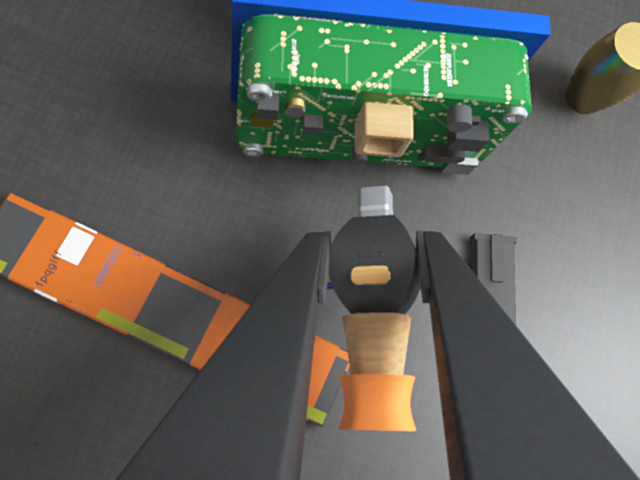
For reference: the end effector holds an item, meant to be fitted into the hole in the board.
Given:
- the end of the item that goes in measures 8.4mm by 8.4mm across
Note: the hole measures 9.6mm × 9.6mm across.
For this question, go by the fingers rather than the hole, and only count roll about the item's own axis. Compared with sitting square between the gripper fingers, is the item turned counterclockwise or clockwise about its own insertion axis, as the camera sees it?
Counterclockwise
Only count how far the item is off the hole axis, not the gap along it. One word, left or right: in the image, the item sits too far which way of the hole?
left
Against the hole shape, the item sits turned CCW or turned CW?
CCW
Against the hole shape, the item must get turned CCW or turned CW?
CW
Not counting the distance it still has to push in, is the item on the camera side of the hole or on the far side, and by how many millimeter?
On the far side, 4.1 mm.
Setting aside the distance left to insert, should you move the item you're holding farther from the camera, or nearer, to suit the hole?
Nearer
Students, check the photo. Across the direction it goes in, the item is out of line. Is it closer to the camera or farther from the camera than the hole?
Farther
